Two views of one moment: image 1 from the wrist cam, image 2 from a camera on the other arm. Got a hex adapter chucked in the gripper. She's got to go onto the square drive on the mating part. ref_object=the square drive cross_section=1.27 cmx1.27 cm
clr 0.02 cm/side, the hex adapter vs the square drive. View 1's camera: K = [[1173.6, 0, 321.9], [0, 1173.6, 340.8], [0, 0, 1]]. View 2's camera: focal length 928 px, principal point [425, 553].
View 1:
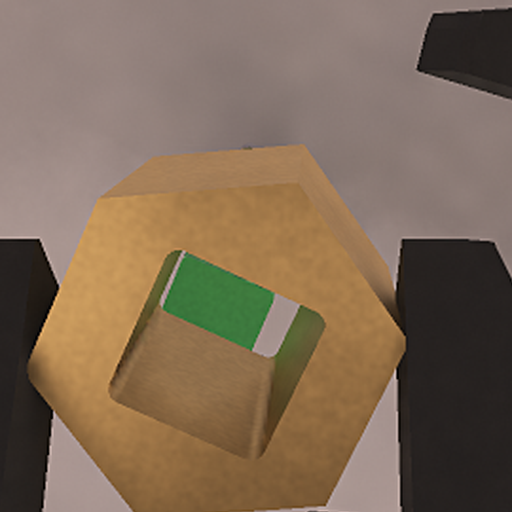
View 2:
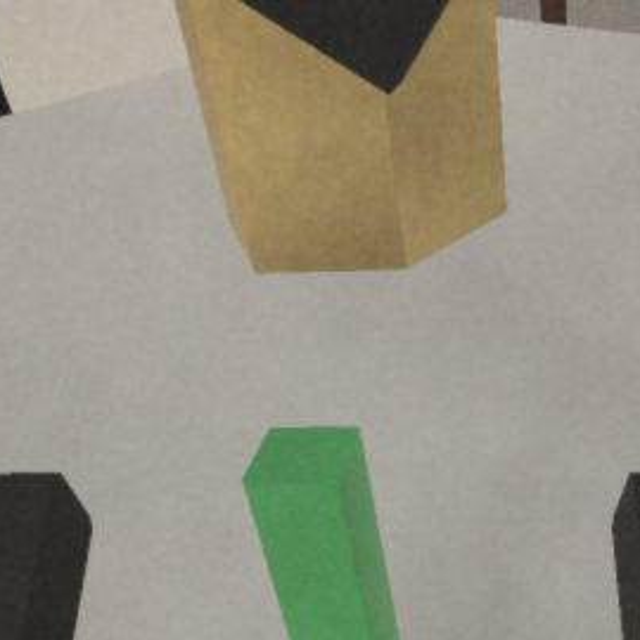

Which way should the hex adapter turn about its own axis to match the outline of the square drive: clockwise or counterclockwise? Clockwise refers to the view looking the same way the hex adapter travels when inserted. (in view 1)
Counterclockwise
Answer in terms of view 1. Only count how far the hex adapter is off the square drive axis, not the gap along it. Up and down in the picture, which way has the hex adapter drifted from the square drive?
Up
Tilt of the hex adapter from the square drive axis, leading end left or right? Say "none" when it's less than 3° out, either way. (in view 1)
none
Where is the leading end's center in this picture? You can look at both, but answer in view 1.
[241, 277]
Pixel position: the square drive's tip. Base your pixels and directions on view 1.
[211, 319]
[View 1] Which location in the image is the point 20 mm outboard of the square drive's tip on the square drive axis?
[195, 362]
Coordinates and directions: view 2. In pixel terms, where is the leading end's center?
[364, 219]
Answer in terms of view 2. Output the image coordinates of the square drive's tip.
[302, 454]
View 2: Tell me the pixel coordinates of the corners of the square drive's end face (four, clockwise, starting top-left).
[269, 427], [361, 426], [338, 484], [239, 483]
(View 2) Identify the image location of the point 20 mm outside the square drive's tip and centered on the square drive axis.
[267, 308]
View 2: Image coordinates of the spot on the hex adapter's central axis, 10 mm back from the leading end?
[347, 116]
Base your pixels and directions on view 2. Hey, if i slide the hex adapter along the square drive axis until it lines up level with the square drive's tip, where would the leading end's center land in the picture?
[401, 458]
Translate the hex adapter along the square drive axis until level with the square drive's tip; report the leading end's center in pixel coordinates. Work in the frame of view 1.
[257, 228]
